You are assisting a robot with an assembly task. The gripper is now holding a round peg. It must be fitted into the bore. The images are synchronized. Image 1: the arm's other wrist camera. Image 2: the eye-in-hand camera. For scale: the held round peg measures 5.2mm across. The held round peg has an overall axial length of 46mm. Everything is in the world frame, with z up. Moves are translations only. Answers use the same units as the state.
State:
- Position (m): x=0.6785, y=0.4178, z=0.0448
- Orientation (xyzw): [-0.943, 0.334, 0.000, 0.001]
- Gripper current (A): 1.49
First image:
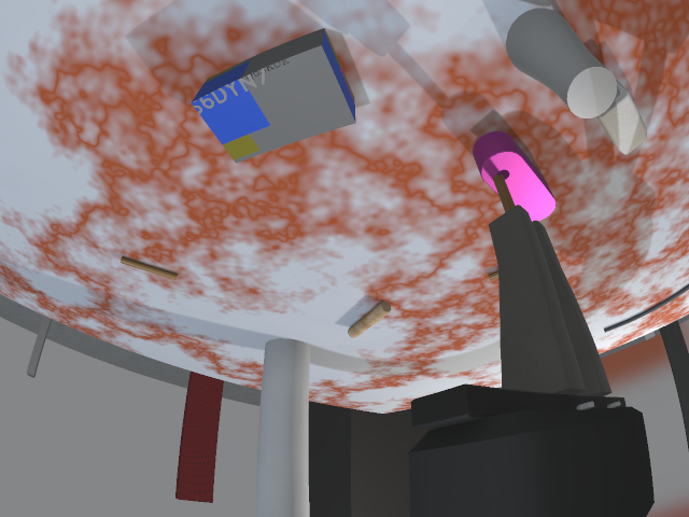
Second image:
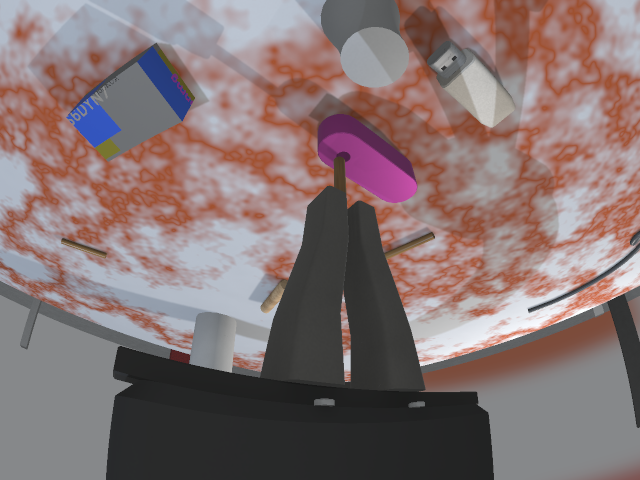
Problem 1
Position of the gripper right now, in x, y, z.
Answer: x=0.6785, y=0.4178, z=0.0448
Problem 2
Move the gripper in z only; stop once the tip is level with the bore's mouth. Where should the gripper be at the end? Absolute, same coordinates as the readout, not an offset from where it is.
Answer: x=0.6785, y=0.4178, z=0.0446
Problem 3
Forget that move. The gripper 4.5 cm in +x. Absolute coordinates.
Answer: x=0.7235, y=0.4178, z=0.0448
